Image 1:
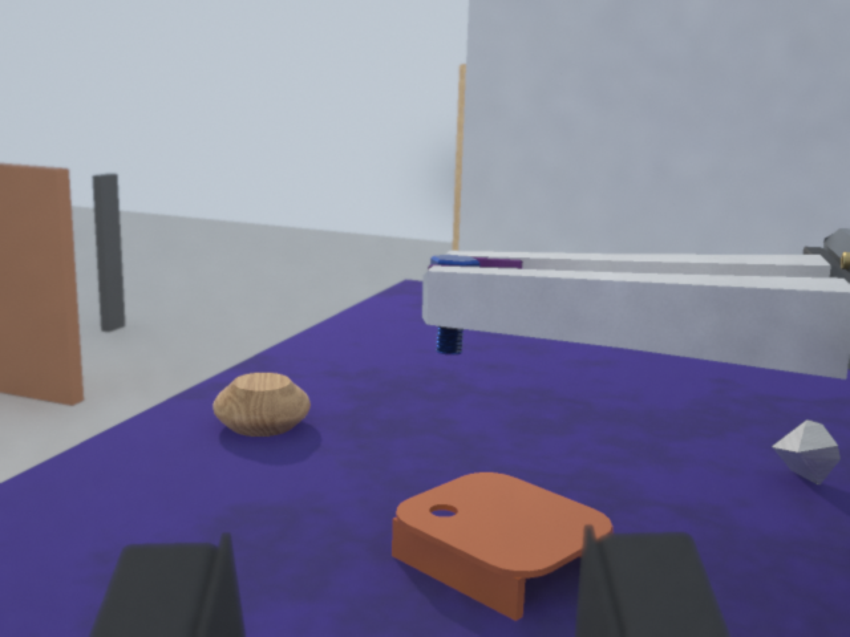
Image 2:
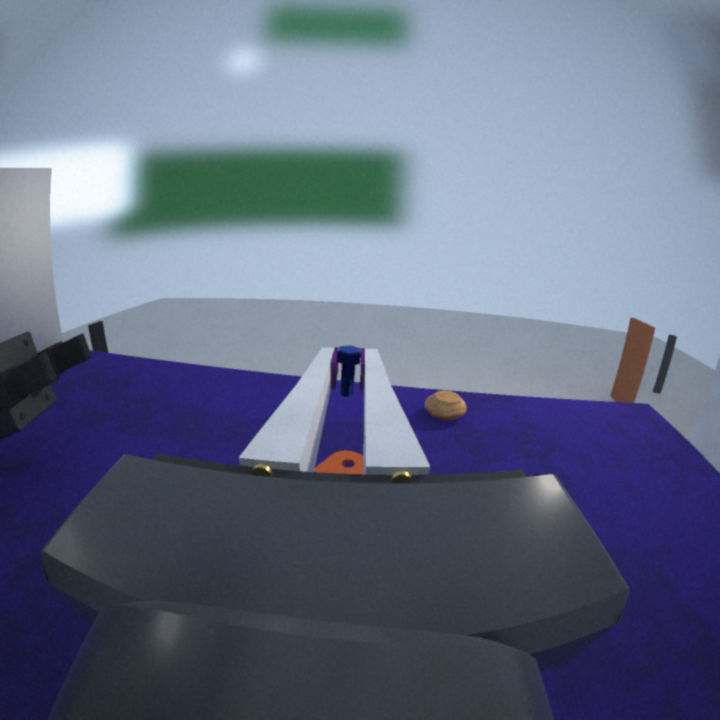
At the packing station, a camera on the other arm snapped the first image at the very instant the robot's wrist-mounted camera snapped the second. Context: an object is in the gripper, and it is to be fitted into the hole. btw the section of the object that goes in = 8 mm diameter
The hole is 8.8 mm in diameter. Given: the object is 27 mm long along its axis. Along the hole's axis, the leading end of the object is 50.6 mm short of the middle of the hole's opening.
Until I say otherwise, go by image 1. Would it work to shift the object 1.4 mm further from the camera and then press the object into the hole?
Not yet. Swing the object's upper end 3 deg nearer to the camera, pivoting on its leading end. Then make that move, and push it straight in.
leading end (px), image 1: (448, 352)
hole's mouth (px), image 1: (443, 510)
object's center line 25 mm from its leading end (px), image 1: (454, 266)
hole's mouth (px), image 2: (348, 463)
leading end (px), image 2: (346, 394)
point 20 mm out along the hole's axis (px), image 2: (348, 438)
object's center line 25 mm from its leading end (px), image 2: (349, 353)
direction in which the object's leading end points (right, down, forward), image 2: [-0.08, 0.93, 0.37]
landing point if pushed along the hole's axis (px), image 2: (345, 463)
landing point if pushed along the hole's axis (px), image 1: (442, 512)
